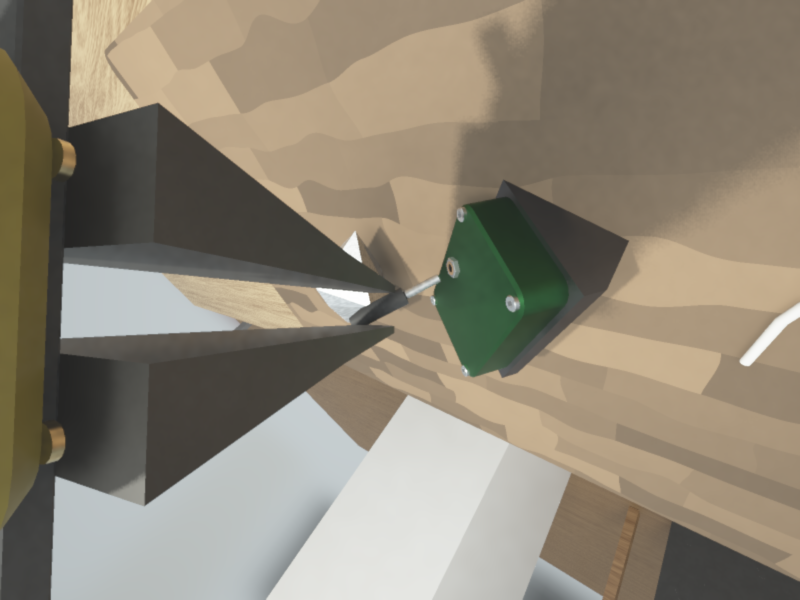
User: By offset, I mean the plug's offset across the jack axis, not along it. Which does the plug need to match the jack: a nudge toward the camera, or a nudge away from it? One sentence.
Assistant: It needs a nudge away from the camera.
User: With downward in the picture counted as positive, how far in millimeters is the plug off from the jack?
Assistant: +3.1 mm
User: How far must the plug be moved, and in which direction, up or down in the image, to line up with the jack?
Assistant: 3.1 mm up
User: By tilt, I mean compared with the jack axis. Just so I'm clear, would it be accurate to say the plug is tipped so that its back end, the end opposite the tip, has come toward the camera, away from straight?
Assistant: No
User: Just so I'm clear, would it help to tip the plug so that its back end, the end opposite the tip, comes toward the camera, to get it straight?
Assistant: Yes
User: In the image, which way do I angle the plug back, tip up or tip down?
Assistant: Tip down
